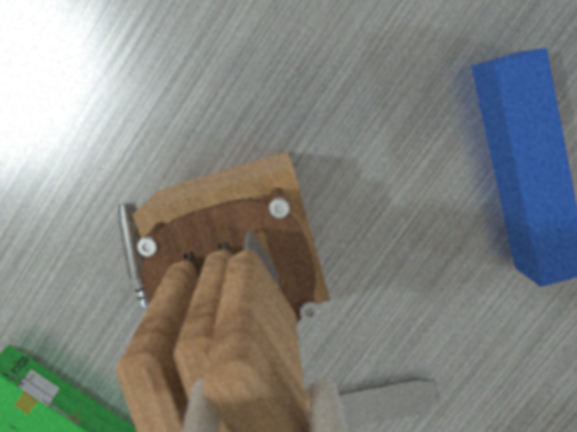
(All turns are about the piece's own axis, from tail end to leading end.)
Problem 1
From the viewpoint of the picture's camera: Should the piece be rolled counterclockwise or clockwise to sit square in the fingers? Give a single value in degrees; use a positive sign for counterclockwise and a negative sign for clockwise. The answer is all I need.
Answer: -32
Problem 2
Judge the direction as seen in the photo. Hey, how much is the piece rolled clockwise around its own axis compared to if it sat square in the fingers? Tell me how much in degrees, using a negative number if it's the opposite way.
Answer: -32
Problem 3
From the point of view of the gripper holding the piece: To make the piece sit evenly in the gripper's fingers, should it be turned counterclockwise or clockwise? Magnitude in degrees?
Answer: 32° clockwise
